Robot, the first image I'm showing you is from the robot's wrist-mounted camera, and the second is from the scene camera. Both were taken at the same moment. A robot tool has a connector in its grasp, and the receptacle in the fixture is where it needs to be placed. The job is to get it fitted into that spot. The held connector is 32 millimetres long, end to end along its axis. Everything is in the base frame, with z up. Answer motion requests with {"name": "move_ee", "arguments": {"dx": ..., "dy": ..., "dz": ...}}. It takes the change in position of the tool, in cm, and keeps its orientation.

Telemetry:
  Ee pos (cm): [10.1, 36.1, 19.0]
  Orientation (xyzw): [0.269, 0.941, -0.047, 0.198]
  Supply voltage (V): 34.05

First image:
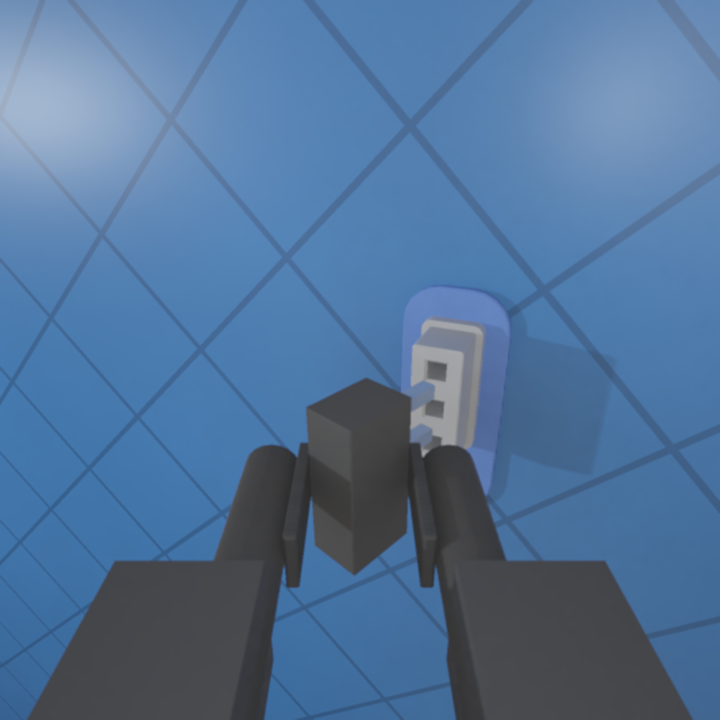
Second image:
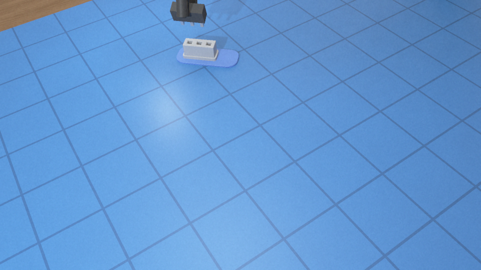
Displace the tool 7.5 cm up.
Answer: {"name": "move_ee", "arguments": {"dx": 0.0, "dy": 0.0, "dz": 7.5}}
